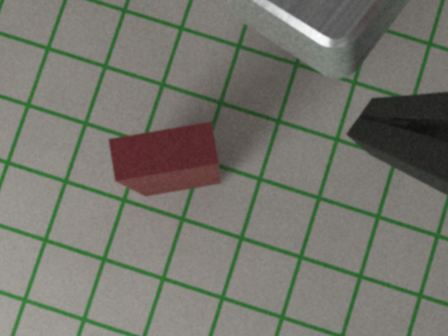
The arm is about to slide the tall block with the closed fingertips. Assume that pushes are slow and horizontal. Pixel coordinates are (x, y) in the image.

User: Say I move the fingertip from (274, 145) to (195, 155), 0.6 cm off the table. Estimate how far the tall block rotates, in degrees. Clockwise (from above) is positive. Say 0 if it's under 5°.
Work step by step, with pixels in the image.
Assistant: In the image, it goes mostly left.
The center of mass is at (173, 164). Projected to the push's height, it's at (179, 173).
The push's line passes above the center of mass.
Pushing left, above the center of mass, turns it counterclockwise.
Answer: -20
